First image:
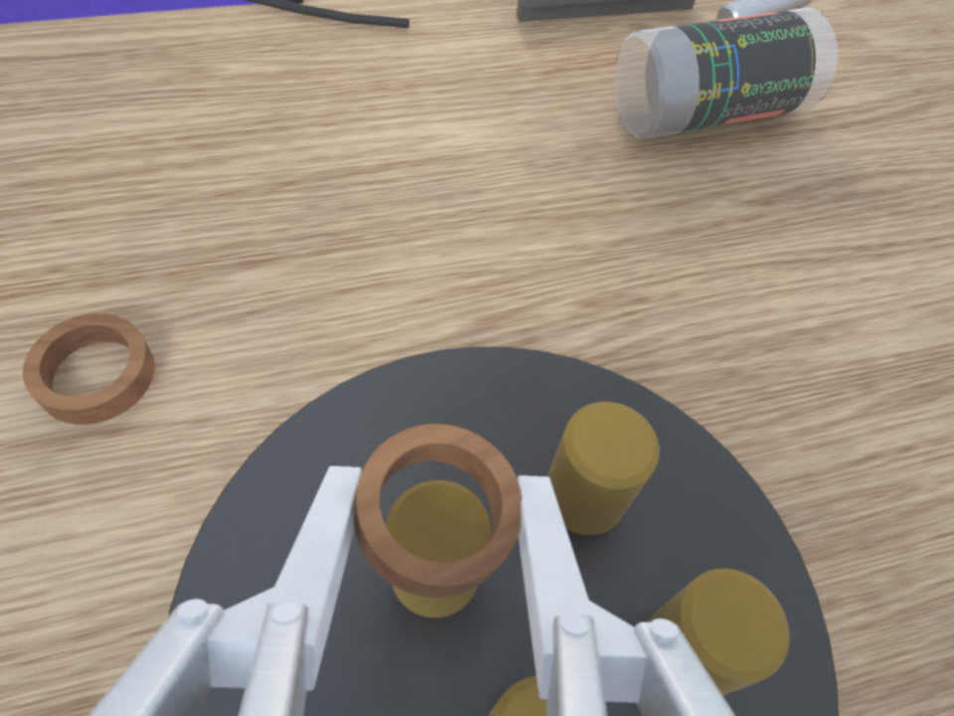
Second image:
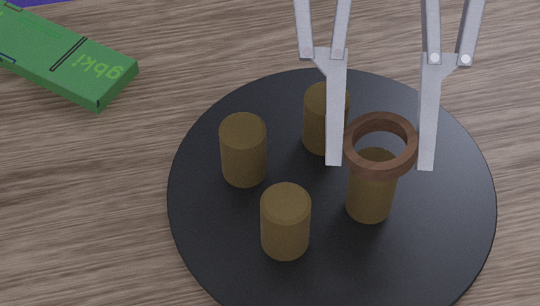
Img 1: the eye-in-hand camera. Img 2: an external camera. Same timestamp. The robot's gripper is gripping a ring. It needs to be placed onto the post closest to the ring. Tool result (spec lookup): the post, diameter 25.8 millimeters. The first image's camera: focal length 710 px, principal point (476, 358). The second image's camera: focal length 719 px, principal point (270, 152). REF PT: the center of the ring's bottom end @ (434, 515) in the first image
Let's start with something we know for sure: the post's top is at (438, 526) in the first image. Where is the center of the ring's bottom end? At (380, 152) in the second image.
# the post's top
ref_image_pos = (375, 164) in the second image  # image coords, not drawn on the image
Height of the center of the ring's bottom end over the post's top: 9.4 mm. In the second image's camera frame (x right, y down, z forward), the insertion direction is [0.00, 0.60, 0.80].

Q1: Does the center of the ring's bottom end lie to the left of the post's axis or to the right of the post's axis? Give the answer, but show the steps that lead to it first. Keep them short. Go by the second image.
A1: Bottom at (380, 152), post at (375, 164)
Gap along the axis ≈ 9.4 mm
Pushed straight on, it lands at (377, 163)
Its miss has a component of 2.0 px to the right
Scale that way ≈ 1.96 px/mm
Offset = 2.0 / 1.96 = 1.0 mm
=> right
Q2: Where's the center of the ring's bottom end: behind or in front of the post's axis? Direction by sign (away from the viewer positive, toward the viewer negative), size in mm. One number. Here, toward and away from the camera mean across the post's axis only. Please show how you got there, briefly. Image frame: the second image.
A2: The second image: bottom at (380, 152), post at (375, 164)
The first image: bottom at (434, 515), post at (438, 526)
Let g be the gap along the axis, d the offset away from the second image's camera, and s the offset to the right in the second image
s ≈ 1.0 mm
In the second image it looks 6.4 mm out along the axis: 0.6 g + 0.8 d = 6.4
In the first image it looks 2.4 mm out along the axis: 0.33 g - 0.93 d + 0.15 s = 2.4
Solving: g = 9.4 mm, d = 0.9 mm
=> 0.9
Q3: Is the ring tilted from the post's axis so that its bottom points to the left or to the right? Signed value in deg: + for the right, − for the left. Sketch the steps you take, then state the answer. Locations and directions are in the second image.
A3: Bottom at (380, 152)
10 mm back along its center line: (379, 139)
If it were straight, that would be at (382, 139)
The difference has a component of 3.0 px to the left
At about 2.04 px/mm, that's 3.0 / 2.04 = 1.5 mm
Its upper end leans asin(1.5 / 10) = 9° that way, so its bottom points to the right
=> 9
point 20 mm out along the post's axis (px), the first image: (440, 495)
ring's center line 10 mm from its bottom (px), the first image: (441, 500)
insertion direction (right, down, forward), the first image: [-0.07, 0.54, 0.84]
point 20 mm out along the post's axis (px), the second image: (380, 140)
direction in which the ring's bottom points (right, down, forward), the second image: [0.15, 0.61, 0.78]
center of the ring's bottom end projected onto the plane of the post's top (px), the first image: (433, 529)
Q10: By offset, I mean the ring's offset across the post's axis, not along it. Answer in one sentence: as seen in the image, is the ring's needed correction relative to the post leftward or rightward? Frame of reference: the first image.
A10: Its needed correction is rightward.
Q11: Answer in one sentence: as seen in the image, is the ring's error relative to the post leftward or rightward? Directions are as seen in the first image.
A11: Its error is leftward.
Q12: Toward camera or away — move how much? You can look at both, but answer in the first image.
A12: 0.7 mm away from the camera.
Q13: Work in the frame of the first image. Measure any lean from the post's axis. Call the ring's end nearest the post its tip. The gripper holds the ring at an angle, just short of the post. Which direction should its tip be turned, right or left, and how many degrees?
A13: Right, 8 degrees
